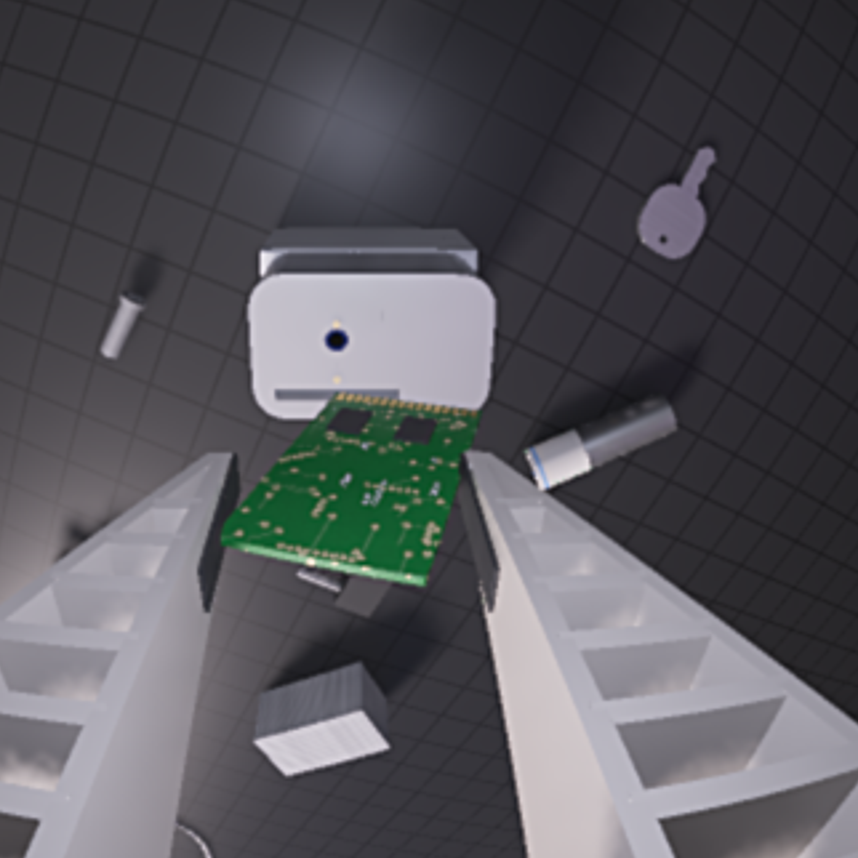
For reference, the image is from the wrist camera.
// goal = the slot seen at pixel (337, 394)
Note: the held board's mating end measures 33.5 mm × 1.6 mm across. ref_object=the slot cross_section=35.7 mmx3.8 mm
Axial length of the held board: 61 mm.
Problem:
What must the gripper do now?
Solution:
Tilt the held board's tail end 17° right, pivoting on its tip. Move the held board 17.5 mm left and 13.9 mm to the far side. Then push it straight in.
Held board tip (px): (407, 403)
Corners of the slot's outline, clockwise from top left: (274, 389), (399, 388), (399, 400), (275, 401)
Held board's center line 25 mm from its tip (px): (378, 454)
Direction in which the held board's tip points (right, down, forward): [0.30, -0.40, 0.87]
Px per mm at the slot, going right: 3.5
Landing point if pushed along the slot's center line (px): (395, 344)
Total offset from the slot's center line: 22.4 mm
